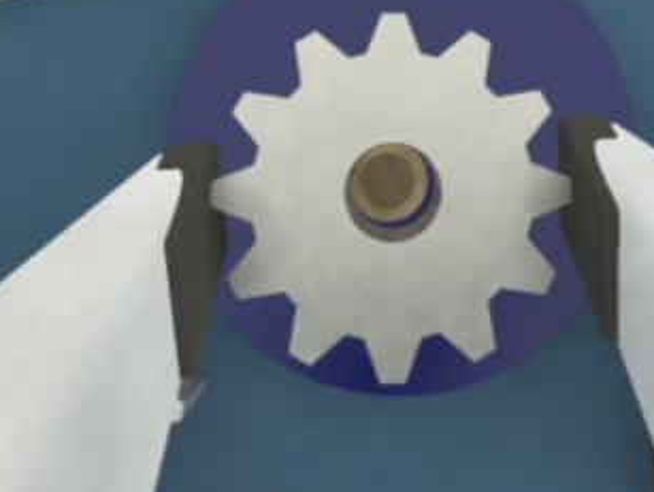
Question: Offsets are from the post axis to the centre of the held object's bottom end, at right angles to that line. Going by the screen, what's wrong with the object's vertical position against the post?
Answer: It's low
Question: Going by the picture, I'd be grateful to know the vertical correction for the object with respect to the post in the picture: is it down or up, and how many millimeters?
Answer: Up, 1 mm
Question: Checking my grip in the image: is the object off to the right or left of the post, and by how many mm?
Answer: Right, 1 mm
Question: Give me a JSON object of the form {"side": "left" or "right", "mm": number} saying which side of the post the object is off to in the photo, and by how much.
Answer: {"side": "right", "mm": 1}
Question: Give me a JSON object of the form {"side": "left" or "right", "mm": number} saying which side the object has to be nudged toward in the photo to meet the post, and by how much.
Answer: {"side": "left", "mm": 1}
